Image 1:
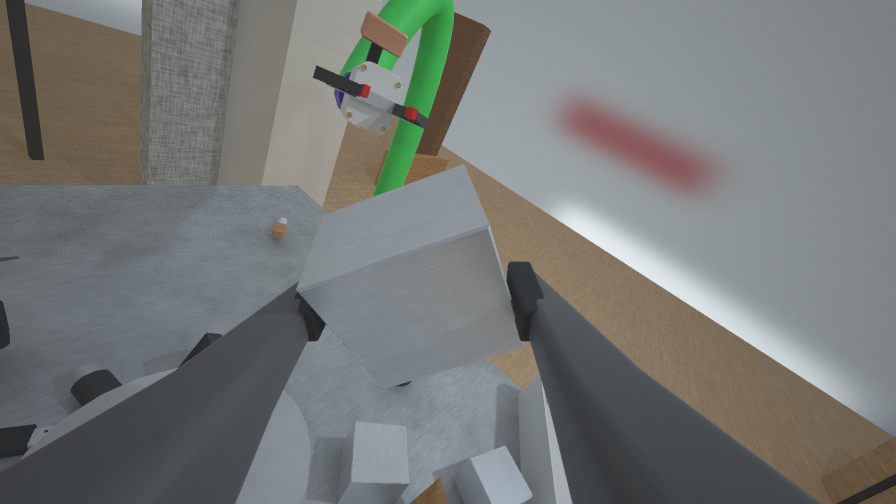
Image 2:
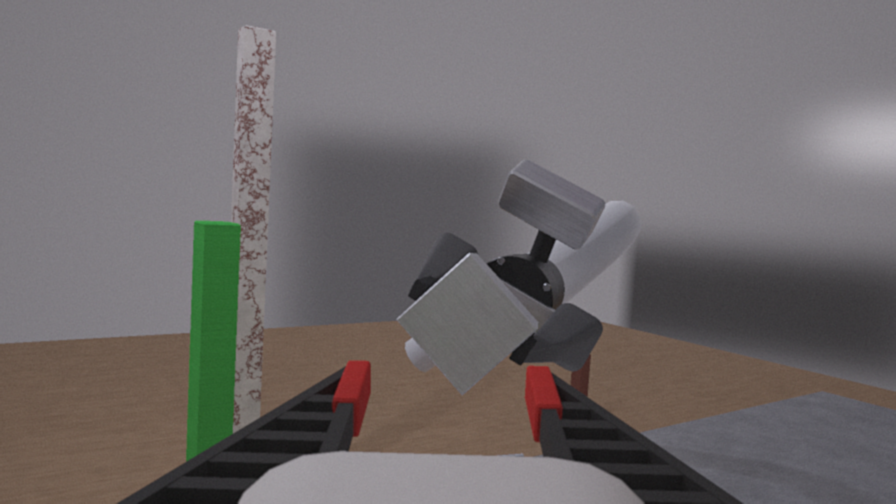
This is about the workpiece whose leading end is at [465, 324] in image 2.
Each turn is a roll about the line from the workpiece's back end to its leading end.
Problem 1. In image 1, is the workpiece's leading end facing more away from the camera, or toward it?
away
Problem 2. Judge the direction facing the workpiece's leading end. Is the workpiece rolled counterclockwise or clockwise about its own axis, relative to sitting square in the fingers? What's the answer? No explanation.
clockwise
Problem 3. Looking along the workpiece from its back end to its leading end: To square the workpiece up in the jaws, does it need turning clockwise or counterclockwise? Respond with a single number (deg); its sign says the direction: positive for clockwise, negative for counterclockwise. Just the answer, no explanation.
18
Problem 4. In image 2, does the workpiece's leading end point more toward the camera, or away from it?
toward
